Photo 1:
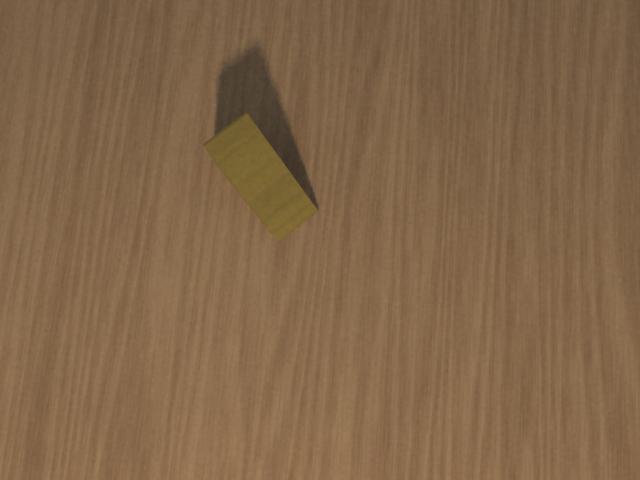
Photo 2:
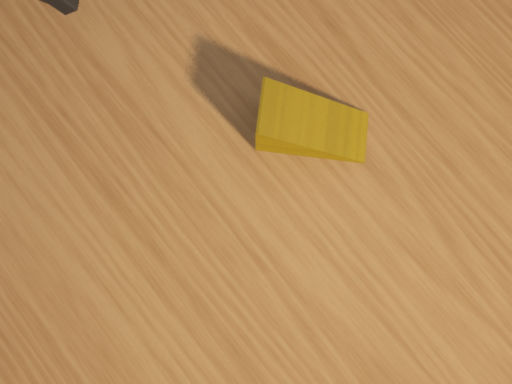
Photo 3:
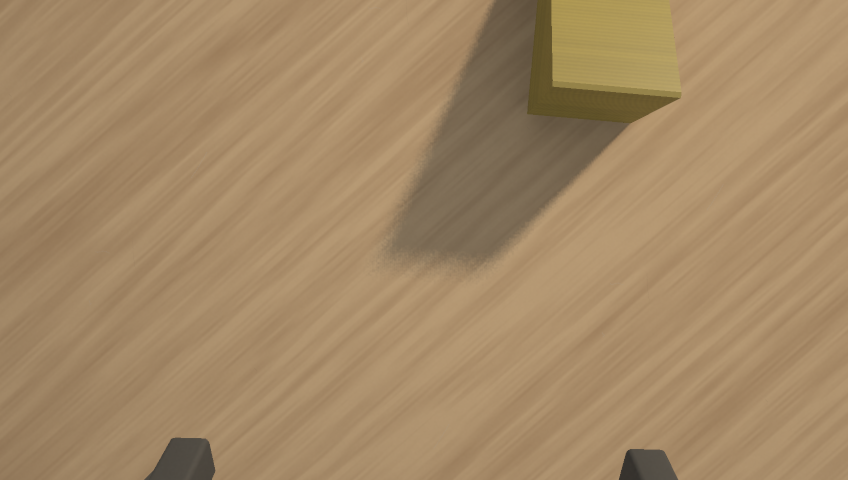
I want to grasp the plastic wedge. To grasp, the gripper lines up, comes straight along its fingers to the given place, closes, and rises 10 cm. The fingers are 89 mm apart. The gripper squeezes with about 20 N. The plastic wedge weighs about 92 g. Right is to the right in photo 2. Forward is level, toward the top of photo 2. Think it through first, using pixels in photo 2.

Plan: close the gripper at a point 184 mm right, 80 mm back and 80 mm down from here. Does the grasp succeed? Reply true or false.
Open fingertips: (374, 177) and (375, 66)
Their height above the table: 34 mm
Way in: clear.
Between the pads: nothing. They close 30 mm to the side of it.
Answer: false
